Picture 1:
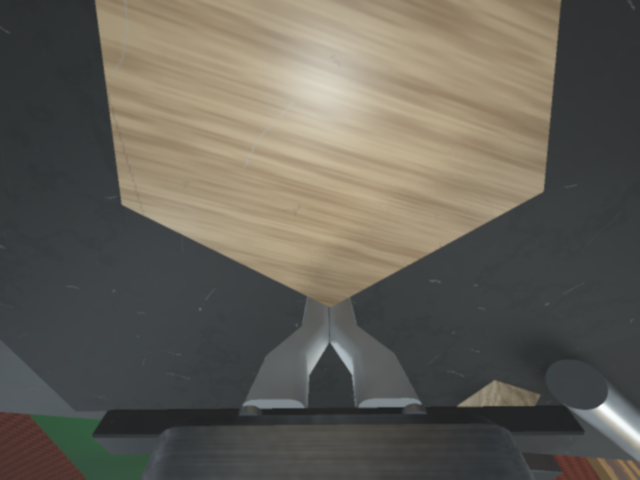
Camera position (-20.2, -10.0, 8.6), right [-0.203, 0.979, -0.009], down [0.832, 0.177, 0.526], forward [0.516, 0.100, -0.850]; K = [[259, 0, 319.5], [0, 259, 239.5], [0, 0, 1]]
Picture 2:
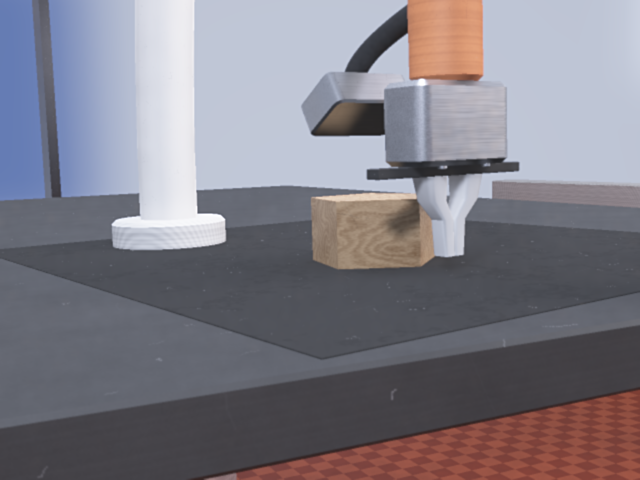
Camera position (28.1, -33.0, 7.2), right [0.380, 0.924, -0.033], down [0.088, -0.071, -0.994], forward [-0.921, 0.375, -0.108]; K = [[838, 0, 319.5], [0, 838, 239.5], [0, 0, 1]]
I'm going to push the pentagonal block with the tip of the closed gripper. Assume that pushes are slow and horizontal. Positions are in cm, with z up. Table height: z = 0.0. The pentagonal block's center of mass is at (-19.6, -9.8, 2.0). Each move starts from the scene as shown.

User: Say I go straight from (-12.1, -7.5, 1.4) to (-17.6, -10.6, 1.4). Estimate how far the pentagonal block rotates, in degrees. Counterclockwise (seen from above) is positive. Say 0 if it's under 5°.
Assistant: -14

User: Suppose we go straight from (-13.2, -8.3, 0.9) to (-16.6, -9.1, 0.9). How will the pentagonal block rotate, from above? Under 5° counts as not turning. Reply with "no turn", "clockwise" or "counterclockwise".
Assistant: no turn

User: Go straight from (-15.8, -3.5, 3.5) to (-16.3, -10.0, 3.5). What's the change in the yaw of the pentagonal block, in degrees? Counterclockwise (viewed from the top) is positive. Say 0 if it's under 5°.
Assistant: -27

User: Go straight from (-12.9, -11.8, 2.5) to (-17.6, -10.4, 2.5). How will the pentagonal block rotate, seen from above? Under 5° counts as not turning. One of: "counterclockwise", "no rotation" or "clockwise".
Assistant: no rotation

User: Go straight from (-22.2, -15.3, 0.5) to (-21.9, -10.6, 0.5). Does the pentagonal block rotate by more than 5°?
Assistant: Yes

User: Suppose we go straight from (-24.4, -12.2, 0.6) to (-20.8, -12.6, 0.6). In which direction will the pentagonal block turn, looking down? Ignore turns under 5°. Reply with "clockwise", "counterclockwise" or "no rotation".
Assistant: counterclockwise

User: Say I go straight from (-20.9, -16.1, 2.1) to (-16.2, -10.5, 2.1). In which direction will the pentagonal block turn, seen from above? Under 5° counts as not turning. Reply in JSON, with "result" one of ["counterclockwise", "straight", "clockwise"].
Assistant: {"result": "counterclockwise"}

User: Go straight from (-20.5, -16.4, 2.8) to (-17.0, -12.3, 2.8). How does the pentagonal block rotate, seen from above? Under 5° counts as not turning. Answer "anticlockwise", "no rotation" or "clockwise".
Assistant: anticlockwise
